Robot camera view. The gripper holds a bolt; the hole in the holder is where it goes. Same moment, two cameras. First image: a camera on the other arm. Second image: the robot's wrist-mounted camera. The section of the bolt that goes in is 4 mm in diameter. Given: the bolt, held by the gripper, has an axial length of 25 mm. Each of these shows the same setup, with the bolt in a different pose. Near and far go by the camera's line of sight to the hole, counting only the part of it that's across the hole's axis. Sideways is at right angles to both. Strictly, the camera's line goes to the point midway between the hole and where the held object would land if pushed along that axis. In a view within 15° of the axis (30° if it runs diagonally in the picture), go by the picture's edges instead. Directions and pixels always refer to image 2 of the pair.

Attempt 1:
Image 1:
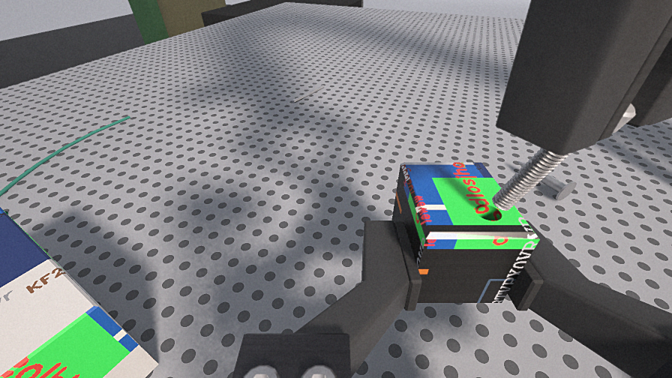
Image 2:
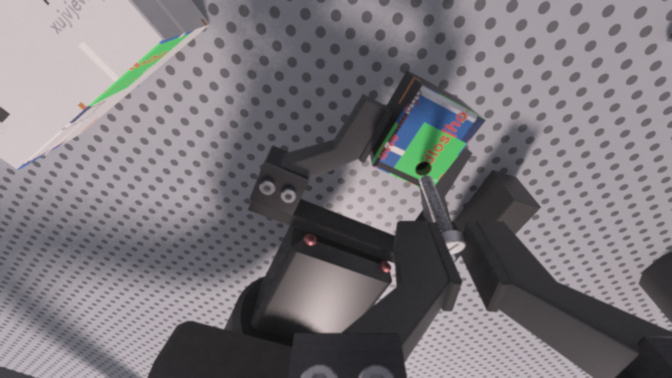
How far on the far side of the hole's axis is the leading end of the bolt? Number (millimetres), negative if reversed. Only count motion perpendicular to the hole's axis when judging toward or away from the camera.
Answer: 1.4
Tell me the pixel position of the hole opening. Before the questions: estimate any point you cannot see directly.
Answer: [423, 168]

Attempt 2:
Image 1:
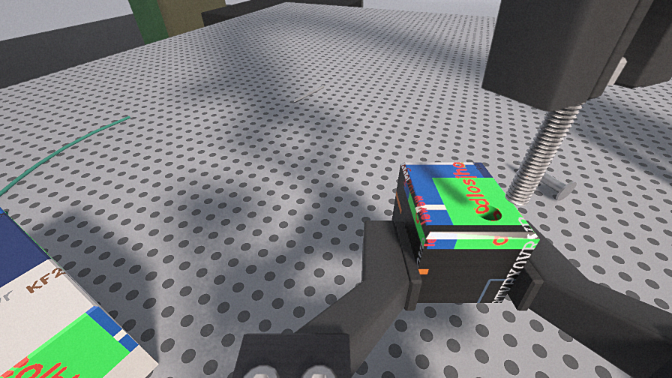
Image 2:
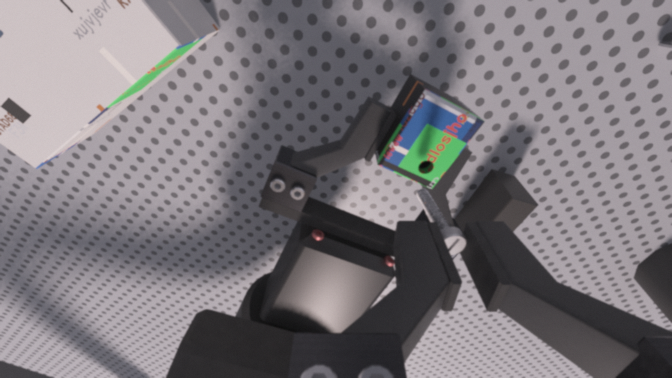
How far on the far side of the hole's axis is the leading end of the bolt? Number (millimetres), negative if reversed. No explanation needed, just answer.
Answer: 3.4
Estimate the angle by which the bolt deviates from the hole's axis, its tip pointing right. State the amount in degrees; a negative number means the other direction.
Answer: -4
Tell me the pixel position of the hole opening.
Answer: [425, 167]
